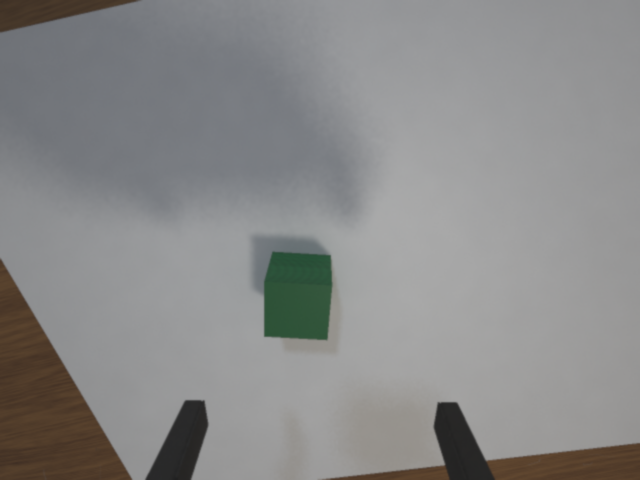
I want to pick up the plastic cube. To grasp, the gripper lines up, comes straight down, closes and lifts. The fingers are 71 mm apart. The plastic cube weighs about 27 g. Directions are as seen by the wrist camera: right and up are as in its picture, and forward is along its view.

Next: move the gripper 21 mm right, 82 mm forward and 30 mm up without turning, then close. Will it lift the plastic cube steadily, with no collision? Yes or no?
No

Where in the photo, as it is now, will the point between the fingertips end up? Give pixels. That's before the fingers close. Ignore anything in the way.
(359, 285)

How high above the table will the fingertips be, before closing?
7 mm

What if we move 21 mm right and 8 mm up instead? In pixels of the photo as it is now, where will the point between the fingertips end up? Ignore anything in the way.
(388, 388)

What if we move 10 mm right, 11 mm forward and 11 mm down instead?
(350, 431)

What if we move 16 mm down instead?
(320, 464)

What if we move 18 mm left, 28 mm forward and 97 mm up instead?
(273, 128)

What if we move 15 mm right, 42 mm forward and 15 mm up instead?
(356, 331)

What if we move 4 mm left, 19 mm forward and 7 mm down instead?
(309, 409)

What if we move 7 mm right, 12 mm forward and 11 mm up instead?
(340, 364)
